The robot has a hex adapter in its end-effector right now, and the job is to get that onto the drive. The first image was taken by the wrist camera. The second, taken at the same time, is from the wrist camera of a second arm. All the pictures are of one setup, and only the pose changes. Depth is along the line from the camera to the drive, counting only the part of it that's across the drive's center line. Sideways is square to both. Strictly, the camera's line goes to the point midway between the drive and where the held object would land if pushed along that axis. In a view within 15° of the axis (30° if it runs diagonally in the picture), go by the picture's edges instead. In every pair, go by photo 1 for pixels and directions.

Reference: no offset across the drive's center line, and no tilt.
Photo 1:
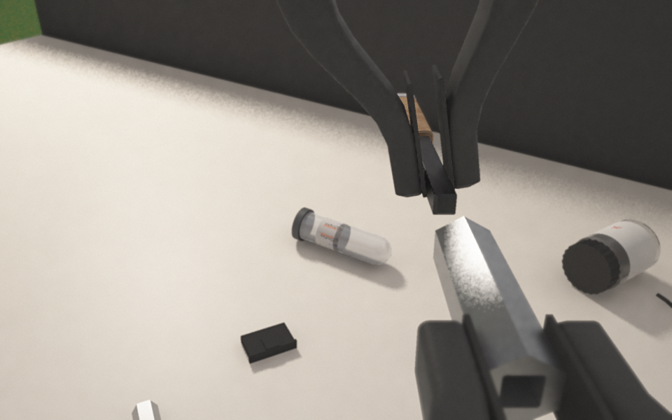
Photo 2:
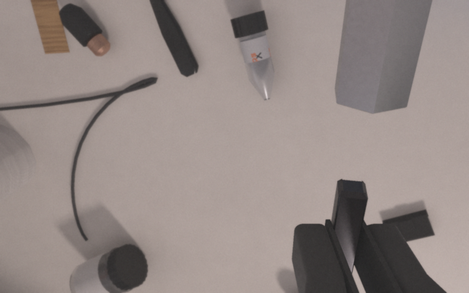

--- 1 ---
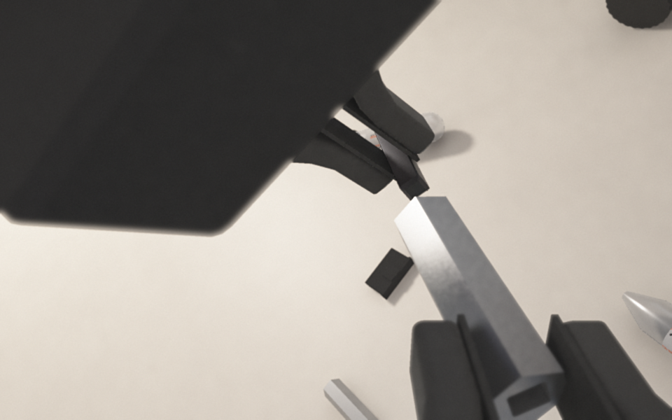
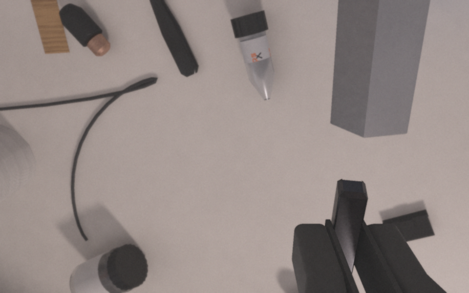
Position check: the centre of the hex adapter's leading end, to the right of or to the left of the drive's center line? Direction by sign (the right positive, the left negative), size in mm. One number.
-1.2
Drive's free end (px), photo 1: (415, 190)

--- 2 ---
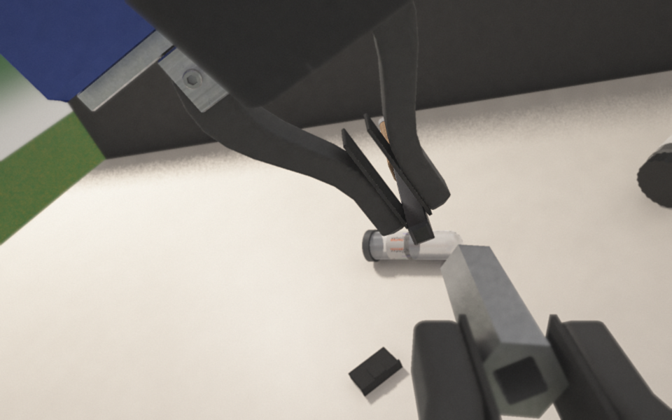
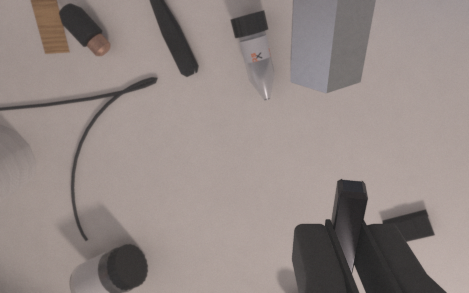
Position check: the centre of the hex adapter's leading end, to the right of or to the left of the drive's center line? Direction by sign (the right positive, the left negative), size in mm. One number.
9.1
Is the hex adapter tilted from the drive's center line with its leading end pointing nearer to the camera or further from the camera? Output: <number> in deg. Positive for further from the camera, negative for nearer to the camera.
11
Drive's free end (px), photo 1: (421, 234)

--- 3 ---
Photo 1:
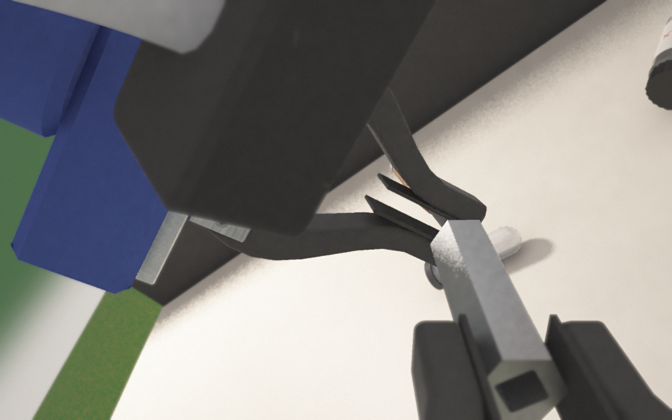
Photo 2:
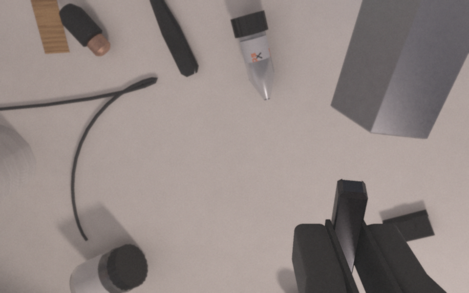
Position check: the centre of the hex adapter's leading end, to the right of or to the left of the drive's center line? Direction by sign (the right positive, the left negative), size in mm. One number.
-15.8
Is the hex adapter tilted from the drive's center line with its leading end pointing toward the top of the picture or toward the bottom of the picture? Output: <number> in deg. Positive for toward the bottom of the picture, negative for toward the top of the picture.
-7
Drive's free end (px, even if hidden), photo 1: (479, 254)
